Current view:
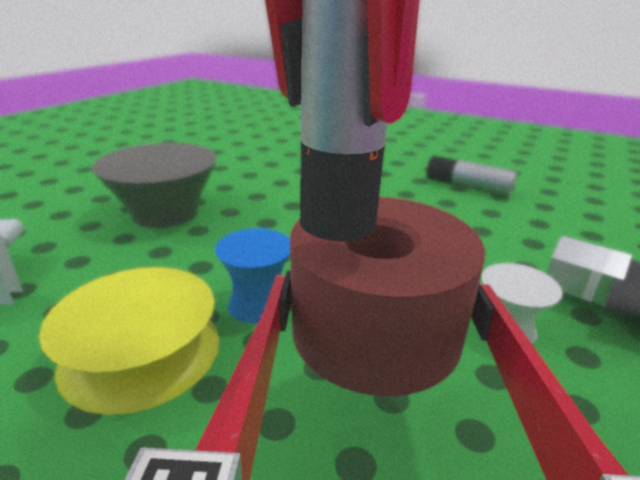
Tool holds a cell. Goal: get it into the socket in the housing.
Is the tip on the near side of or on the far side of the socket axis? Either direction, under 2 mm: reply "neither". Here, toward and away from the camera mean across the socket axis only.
Near side
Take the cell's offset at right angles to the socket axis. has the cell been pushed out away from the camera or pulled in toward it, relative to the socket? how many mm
pulled in toward the camera, 12.4 mm
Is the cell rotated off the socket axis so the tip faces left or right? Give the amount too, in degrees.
1 degree left
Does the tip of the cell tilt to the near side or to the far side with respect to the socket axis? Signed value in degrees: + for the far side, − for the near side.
-1
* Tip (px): (337, 223)
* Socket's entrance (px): (379, 236)
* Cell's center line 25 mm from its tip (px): (343, 133)
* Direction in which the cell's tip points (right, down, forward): [-0.03, 0.87, 0.50]
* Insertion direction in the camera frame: [-0.01, 0.86, 0.51]
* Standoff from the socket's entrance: 10.3 mm
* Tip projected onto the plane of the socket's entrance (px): (336, 254)
